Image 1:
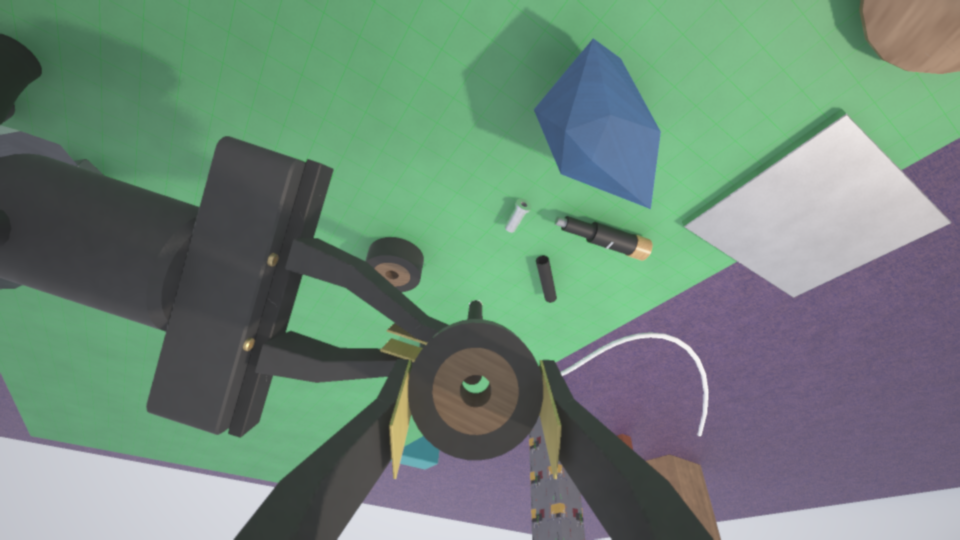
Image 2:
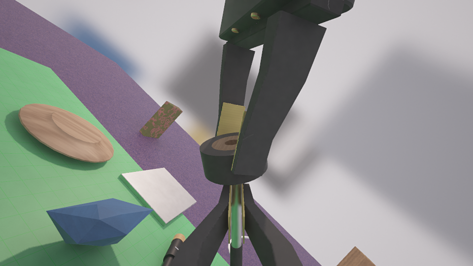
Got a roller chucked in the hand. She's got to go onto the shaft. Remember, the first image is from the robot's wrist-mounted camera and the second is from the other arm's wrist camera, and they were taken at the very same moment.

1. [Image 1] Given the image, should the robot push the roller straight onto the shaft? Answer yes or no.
No. Swing the roller's back end 8° away from the camera, pivoting on its leading end. Shift the roller 1.5 mm left. Then slide it straight on.
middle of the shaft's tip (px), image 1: (471, 375)
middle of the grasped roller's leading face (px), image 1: (475, 378)
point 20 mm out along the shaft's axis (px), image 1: (470, 396)
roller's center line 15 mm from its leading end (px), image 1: (475, 387)
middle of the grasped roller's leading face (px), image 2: (236, 168)
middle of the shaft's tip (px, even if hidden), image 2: (236, 173)
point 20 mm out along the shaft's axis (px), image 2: (236, 145)
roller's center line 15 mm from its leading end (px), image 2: (233, 148)
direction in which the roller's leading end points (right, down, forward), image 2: [0.13, 0.95, 0.29]
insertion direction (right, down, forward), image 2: [0.00, 0.97, 0.26]
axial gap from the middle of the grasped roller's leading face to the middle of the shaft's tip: 3.0 mm
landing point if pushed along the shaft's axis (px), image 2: (236, 172)
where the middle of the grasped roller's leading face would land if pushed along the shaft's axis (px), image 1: (475, 375)
